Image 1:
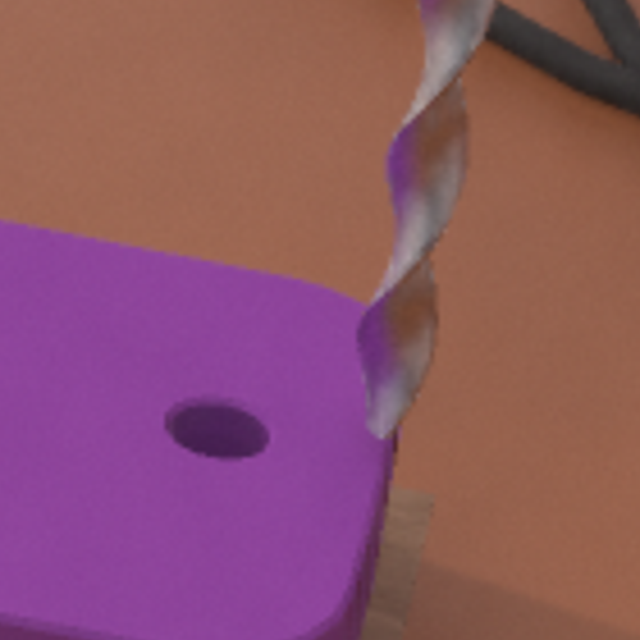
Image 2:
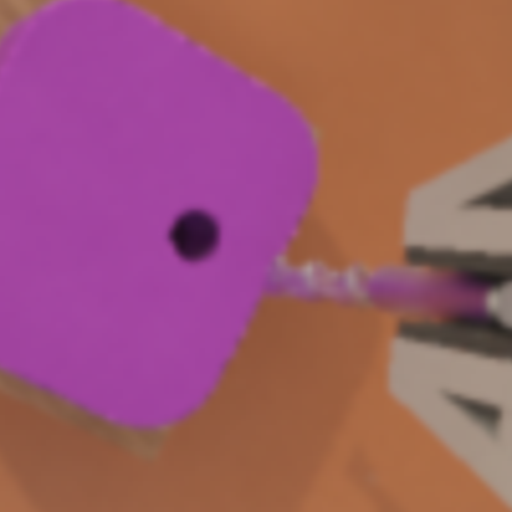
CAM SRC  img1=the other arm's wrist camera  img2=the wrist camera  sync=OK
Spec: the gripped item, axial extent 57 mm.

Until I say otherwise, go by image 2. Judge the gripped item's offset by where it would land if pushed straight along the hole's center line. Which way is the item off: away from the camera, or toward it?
away
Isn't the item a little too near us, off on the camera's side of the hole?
No
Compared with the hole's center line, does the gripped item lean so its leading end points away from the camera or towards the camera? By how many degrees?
0°
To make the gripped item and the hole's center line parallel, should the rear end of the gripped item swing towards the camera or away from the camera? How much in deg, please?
0°
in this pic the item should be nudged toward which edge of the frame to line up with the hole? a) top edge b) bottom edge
a
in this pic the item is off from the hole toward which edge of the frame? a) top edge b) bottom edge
b
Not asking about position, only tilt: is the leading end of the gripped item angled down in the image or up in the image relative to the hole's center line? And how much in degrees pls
0°
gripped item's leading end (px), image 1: (382, 417)
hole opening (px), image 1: (220, 427)
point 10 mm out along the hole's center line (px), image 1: (241, 281)
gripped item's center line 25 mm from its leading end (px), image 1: (448, 37)
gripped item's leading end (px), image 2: (275, 275)
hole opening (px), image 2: (196, 237)
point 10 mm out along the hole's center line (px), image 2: (224, 239)
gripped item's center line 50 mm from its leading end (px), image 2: (476, 299)
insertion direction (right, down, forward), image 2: [-0.46, -0.06, 0.89]
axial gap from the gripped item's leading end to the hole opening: 2.8 mm
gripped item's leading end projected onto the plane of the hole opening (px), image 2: (267, 274)
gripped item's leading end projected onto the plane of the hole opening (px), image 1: (376, 456)
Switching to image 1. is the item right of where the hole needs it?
yes
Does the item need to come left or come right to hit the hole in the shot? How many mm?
Left, 9.3 mm
